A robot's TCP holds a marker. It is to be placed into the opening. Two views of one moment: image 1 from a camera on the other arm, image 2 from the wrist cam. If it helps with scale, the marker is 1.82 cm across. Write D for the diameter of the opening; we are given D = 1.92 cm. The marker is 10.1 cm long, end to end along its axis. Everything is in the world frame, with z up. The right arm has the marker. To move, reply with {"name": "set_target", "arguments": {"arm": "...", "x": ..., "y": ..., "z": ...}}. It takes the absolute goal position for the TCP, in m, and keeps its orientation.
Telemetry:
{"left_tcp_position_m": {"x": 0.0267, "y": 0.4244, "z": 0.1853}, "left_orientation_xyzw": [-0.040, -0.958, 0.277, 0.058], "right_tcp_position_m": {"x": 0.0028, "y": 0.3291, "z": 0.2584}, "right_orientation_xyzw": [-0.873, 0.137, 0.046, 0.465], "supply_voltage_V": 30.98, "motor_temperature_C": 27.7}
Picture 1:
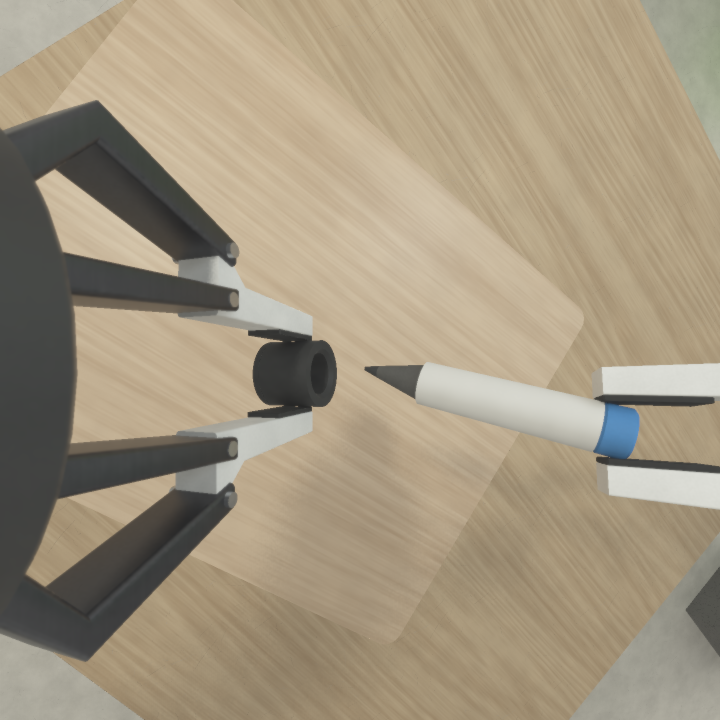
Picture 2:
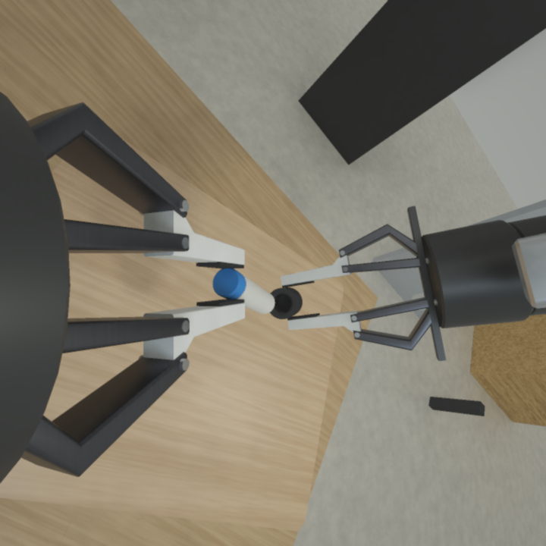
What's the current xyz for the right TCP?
{"x": 0.0028, "y": 0.3291, "z": 0.2584}
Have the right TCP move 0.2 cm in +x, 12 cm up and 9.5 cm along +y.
{"name": "set_target", "arguments": {"arm": "right", "x": 0.0048, "y": 0.4241, "z": 0.3784}}
